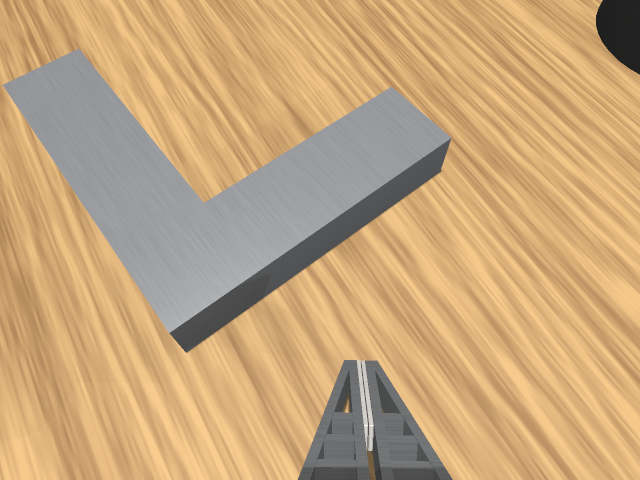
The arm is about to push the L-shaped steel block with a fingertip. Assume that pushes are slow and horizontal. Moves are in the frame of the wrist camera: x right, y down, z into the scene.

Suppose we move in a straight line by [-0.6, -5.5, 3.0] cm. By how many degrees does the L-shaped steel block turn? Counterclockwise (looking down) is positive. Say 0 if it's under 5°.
17

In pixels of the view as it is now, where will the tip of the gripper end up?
[333, 178]

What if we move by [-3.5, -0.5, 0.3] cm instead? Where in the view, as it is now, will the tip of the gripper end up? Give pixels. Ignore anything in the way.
[229, 350]

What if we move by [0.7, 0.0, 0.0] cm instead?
[384, 371]

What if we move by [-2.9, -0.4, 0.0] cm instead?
[252, 357]
